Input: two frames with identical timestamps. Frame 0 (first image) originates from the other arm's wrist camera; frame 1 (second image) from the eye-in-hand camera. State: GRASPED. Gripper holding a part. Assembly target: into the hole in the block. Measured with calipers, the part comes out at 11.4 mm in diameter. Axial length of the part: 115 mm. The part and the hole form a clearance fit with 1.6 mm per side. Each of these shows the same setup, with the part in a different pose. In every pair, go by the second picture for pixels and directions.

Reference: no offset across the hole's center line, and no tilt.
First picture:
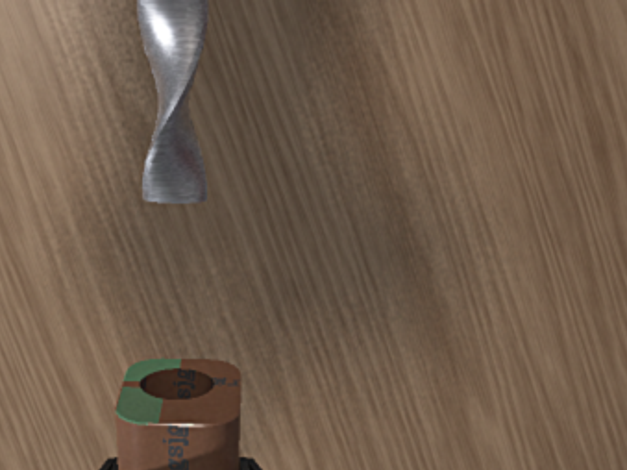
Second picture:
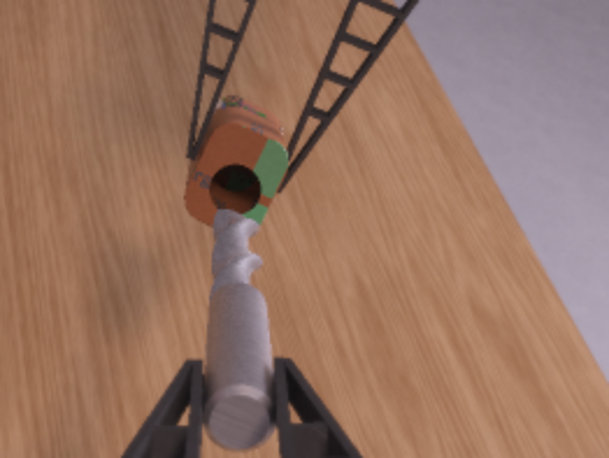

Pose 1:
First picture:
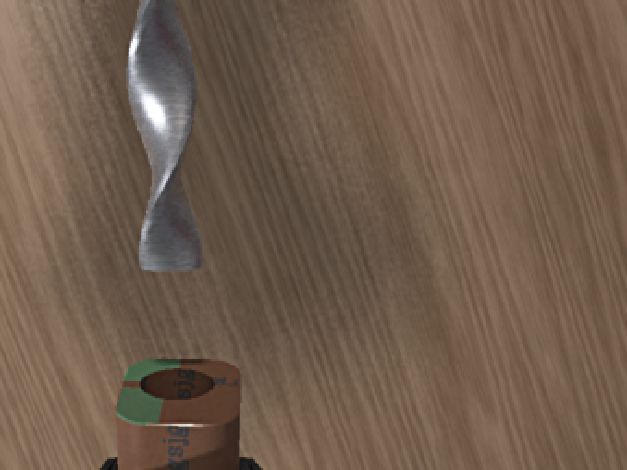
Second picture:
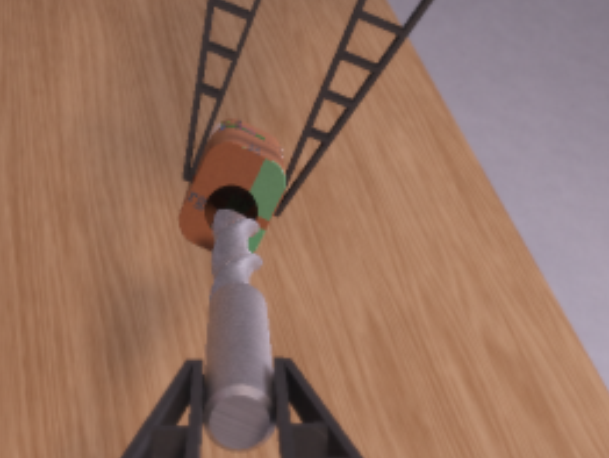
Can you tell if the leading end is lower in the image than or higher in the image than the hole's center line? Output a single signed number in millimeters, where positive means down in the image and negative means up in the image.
-2.2
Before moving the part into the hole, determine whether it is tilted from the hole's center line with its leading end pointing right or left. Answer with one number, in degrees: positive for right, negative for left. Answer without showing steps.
-1
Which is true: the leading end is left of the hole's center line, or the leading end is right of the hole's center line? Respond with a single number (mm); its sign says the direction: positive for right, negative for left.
+1.7
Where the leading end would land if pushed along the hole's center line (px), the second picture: (237, 203)
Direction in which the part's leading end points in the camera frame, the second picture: [-0.02, -0.37, 0.93]

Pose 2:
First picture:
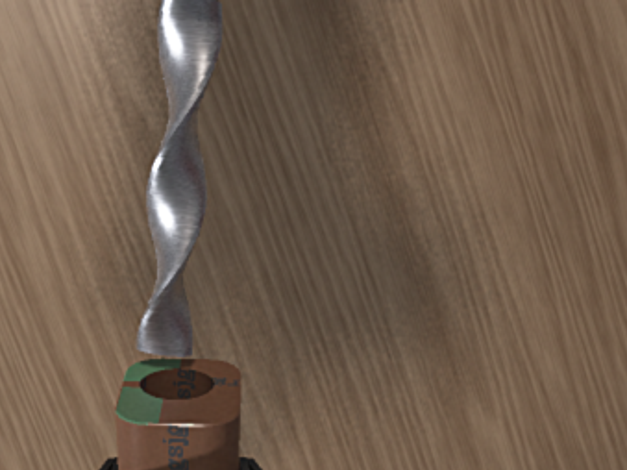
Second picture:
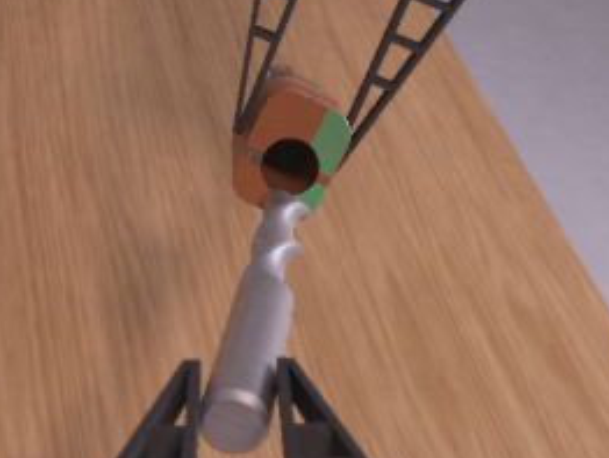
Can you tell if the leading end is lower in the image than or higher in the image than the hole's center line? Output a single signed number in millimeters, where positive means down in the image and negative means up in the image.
+8.4
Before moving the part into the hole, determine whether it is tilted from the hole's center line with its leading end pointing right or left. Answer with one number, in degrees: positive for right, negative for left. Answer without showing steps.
+7
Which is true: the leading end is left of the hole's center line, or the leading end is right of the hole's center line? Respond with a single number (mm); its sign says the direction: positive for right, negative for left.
-0.5
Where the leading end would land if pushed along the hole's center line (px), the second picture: (287, 200)
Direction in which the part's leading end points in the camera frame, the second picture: [0.10, -0.41, 0.91]

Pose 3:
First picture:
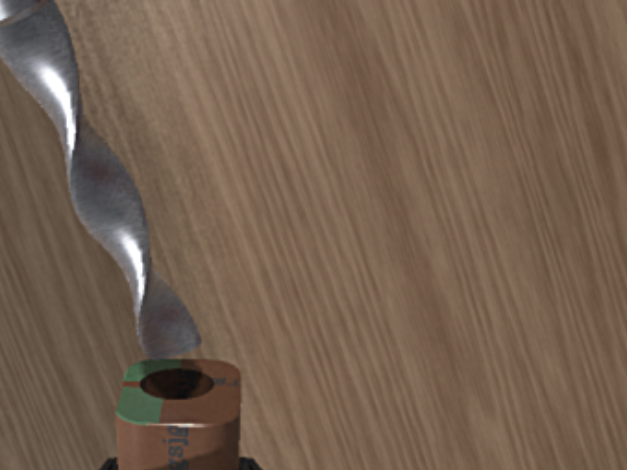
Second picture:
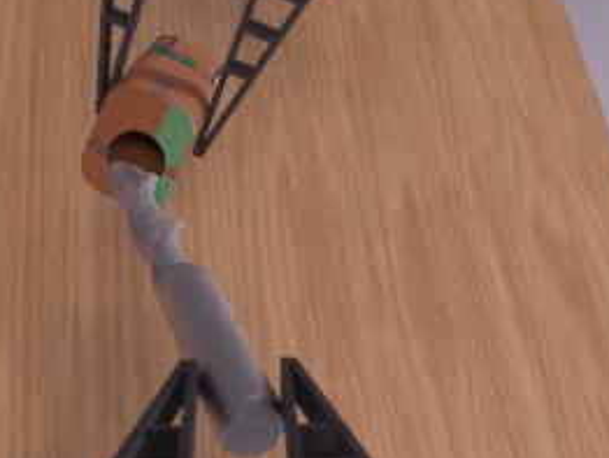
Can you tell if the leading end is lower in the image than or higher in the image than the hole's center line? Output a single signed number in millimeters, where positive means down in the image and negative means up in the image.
+1.6
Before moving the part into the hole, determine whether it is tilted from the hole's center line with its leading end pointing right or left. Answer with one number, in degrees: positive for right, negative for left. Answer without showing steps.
-23
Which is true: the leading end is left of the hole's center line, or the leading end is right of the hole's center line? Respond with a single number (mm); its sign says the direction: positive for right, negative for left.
-0.2
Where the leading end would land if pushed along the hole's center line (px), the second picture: (135, 165)
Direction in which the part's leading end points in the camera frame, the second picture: [-0.26, -0.47, 0.84]

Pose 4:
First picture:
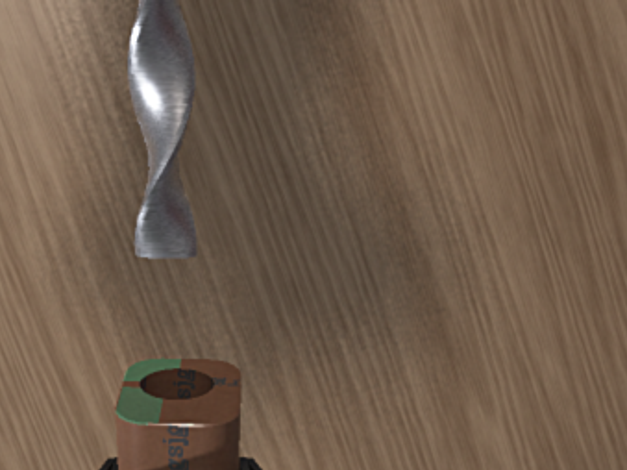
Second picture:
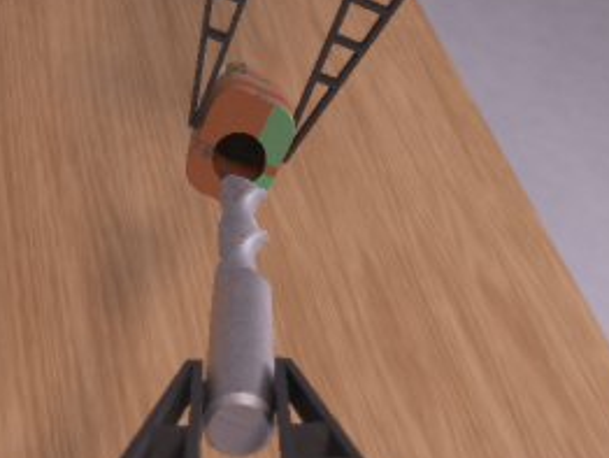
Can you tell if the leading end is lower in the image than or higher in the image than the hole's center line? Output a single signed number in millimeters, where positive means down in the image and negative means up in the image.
+1.6
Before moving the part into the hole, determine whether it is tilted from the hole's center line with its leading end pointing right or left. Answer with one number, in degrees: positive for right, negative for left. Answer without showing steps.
+1
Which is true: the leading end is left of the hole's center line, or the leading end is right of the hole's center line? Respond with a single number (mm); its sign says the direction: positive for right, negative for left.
+1.2
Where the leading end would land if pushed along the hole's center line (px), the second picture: (243, 165)
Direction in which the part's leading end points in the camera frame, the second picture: [0.00, -0.45, 0.89]

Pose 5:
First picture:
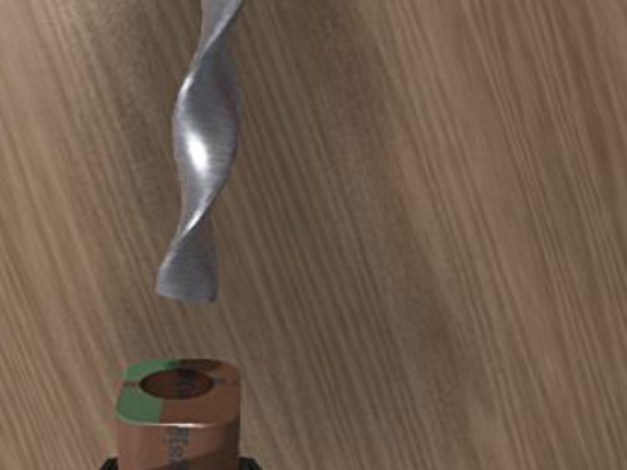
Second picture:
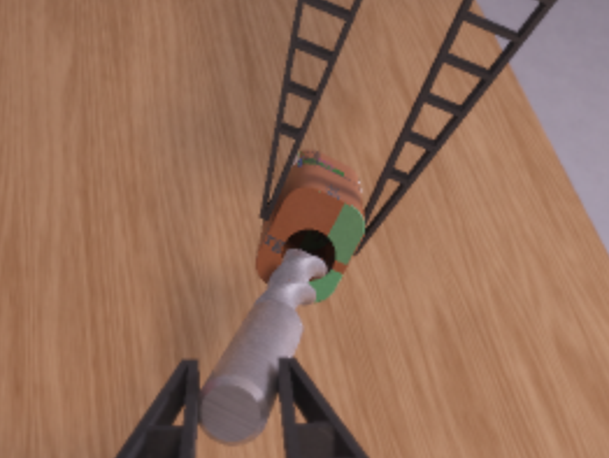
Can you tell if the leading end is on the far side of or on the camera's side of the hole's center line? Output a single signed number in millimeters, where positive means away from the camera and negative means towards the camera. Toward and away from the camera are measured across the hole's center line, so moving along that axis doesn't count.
-3.6
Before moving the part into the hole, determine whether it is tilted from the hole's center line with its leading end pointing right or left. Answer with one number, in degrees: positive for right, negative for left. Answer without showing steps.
+5
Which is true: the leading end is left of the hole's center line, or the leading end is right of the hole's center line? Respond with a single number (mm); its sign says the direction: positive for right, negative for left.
-0.7
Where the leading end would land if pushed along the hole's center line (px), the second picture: (306, 242)
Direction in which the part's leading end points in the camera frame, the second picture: [0.14, -0.27, 0.95]
